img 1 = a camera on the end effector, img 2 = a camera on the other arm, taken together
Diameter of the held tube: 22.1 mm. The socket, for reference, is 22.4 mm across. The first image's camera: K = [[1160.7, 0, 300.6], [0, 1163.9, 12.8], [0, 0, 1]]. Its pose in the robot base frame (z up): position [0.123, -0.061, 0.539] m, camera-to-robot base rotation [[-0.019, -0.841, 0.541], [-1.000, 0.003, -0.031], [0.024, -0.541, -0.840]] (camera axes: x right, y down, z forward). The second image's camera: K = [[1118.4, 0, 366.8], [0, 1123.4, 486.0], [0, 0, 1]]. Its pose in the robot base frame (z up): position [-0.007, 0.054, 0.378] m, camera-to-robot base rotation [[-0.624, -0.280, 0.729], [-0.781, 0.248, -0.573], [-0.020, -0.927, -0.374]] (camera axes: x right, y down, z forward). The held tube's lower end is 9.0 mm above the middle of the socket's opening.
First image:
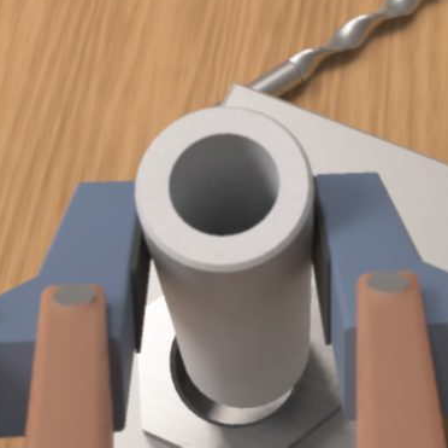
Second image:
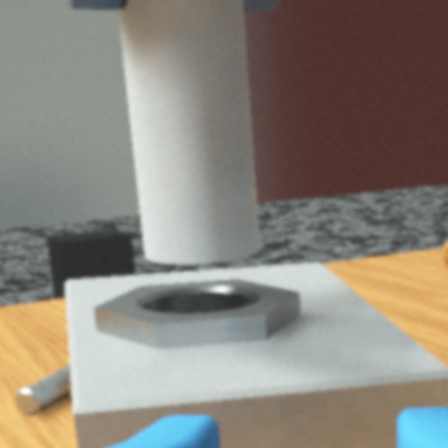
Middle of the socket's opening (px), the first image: (237, 358)
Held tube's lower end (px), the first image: (245, 342)
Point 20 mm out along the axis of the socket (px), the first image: (234, 322)
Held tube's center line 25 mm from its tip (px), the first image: (239, 295)
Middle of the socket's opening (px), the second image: (198, 299)
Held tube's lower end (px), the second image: (202, 251)
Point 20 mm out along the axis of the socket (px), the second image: (190, 194)
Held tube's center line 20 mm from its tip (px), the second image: (193, 144)
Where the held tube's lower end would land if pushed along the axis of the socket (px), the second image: (206, 298)
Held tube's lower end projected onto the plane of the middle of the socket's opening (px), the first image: (246, 357)

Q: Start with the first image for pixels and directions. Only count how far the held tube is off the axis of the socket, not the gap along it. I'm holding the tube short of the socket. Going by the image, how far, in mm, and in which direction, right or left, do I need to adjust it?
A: 1.7 mm, left

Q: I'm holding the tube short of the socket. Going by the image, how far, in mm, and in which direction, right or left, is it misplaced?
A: 1.7 mm, right

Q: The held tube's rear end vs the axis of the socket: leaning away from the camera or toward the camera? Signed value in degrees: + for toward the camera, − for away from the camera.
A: 1

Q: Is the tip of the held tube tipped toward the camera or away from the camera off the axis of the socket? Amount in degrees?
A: 1° away

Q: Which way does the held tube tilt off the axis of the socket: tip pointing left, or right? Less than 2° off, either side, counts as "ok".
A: ok

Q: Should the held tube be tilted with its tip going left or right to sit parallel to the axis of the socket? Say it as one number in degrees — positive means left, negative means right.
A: 1
